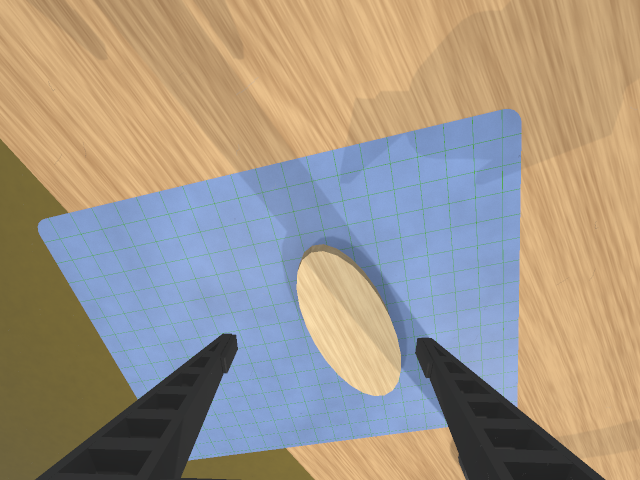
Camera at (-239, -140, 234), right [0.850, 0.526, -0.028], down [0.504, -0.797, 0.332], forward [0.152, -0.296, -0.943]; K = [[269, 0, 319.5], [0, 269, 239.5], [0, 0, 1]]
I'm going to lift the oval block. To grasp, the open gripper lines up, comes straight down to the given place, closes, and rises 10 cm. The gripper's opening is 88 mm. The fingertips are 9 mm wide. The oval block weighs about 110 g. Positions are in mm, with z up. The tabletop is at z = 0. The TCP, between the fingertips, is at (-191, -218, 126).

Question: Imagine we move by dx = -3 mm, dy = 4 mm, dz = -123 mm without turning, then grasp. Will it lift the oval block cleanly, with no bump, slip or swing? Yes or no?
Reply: No

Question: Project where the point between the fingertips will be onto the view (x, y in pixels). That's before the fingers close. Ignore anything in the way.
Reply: (326, 246)

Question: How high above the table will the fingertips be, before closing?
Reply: 3 mm

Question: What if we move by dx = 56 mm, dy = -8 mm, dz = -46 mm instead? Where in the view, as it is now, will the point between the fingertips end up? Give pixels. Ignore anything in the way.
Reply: (388, 340)

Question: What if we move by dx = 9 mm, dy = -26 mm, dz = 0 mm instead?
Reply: (313, 384)

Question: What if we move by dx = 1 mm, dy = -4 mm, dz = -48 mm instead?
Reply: (324, 298)

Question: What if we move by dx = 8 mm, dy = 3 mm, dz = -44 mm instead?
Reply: (338, 299)

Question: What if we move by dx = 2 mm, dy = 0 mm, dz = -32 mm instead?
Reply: (329, 308)

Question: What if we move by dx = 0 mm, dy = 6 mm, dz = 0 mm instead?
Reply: (332, 334)

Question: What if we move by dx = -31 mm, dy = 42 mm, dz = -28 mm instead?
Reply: (318, 225)

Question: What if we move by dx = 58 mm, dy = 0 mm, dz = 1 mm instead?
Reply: (419, 394)
